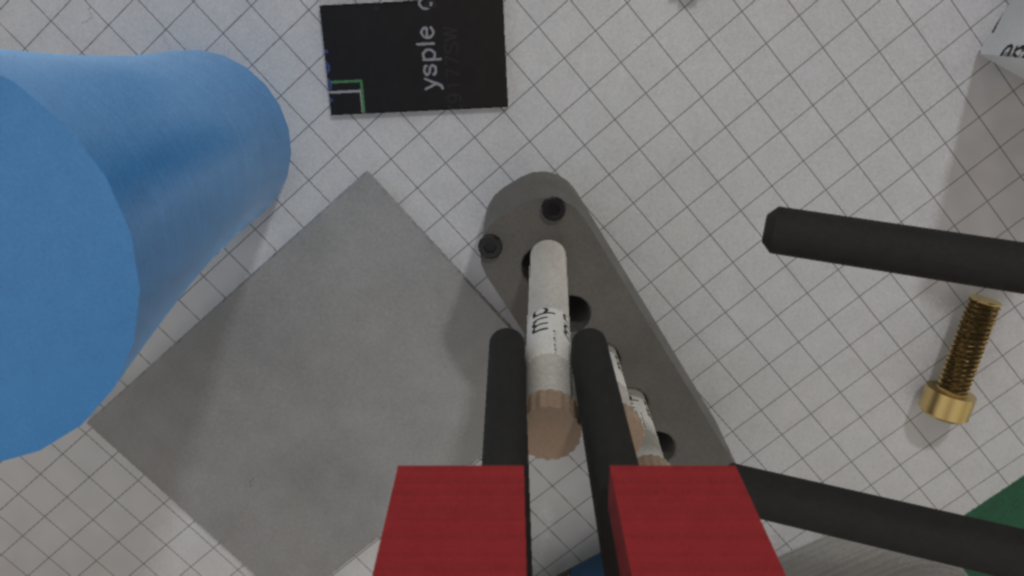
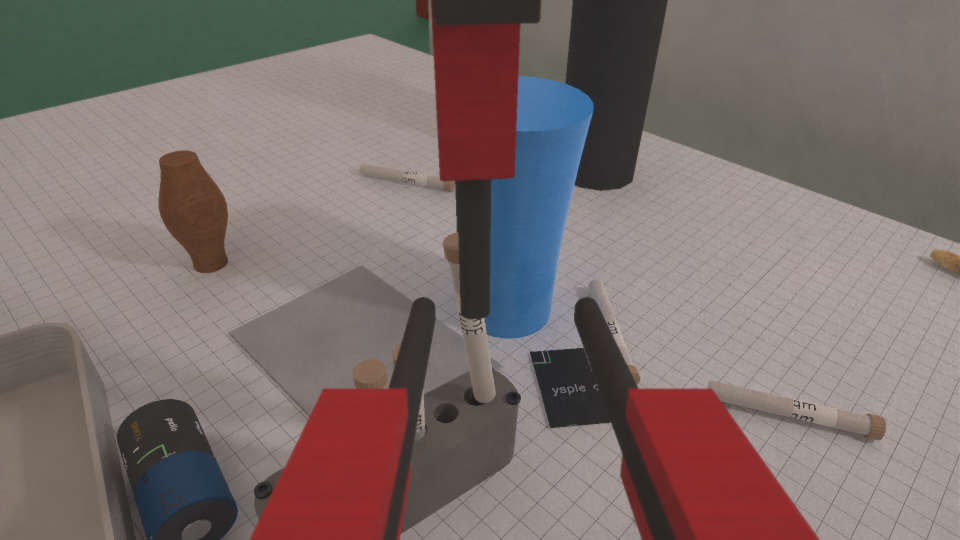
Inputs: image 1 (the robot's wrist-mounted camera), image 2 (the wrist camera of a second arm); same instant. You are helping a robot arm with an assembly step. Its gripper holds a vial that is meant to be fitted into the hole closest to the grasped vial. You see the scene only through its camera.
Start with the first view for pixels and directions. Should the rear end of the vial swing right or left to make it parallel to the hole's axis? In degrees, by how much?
Right, 2°
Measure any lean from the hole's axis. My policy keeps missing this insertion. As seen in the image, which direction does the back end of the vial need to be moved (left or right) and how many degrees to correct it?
Right, 2 degrees
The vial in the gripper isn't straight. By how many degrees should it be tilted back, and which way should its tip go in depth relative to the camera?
8°, tip away from the camera
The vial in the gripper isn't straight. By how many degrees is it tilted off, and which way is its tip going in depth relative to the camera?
8°, tip toward the camera
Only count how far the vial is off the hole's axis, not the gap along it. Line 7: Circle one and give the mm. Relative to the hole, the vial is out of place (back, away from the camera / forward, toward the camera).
Forward, toward the camera, 3.6 mm
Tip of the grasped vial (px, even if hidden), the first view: (548, 255)
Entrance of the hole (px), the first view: (541, 266)
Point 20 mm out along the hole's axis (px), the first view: (543, 289)
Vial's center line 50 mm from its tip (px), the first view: (548, 346)
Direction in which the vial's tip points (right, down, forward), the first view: [0.03, -0.43, 0.90]
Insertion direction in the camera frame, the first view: [0.01, -0.30, 0.95]
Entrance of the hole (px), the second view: (476, 395)
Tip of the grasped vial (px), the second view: (485, 395)
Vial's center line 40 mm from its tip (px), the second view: (473, 328)
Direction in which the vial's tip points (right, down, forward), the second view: [0.12, 0.80, 0.59]
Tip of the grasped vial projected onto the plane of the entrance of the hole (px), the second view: (484, 398)
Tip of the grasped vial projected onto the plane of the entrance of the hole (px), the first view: (547, 253)
